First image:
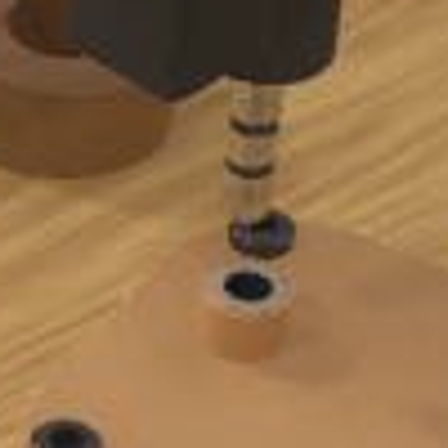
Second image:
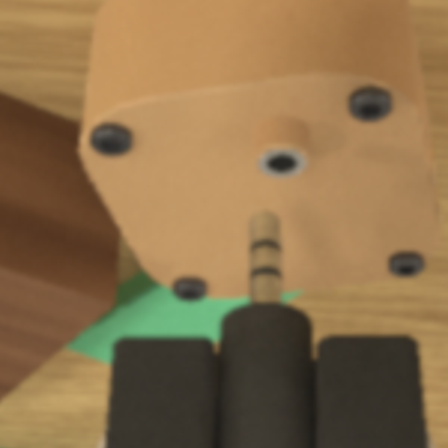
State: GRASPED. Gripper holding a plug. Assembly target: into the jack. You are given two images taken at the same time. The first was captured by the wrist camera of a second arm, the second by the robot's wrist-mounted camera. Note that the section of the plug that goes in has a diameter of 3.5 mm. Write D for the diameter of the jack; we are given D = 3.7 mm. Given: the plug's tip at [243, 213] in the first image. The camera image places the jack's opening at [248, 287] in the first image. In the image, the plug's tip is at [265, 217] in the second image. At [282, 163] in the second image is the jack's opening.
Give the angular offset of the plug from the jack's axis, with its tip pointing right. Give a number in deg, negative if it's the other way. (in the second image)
0.0
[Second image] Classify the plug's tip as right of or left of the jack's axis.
Left
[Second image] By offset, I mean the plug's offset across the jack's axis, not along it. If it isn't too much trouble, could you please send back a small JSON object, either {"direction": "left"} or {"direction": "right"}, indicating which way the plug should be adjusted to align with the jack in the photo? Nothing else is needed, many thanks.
{"direction": "right"}
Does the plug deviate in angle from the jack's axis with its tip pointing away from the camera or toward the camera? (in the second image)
Away
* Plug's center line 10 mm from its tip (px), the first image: [257, 95]
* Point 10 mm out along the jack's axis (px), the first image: [266, 176]
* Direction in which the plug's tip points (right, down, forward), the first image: [-0.02, 0.73, 0.68]
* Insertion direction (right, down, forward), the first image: [-0.04, 0.71, 0.70]
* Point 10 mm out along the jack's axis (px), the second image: [283, 235]
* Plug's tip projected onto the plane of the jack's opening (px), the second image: [265, 162]
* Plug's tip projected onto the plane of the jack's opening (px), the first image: [230, 297]
